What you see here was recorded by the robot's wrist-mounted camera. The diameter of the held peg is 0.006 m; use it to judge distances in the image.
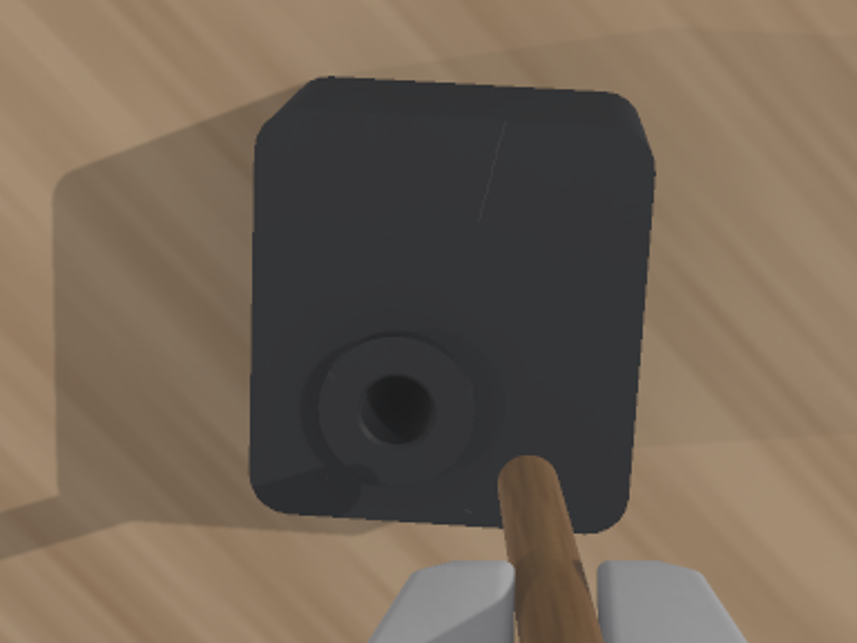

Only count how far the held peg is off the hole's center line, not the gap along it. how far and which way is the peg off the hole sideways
15 mm right

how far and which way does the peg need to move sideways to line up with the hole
15 mm left

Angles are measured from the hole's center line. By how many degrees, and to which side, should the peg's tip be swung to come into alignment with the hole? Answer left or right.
3 degrees, right

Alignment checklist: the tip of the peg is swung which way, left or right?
left

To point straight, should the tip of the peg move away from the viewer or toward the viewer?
toward
